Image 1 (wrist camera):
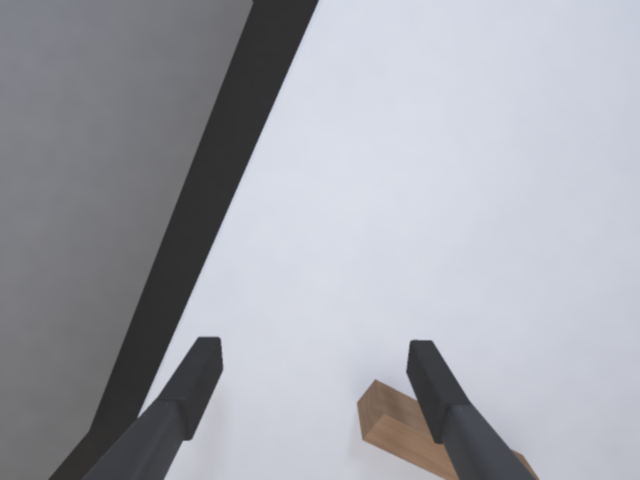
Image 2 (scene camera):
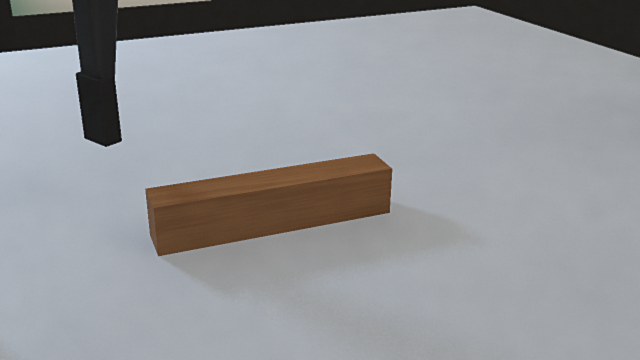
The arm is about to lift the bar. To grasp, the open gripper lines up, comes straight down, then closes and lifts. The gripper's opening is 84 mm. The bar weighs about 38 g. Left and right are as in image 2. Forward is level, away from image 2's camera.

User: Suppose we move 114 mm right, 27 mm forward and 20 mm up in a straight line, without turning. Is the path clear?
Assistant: Yes
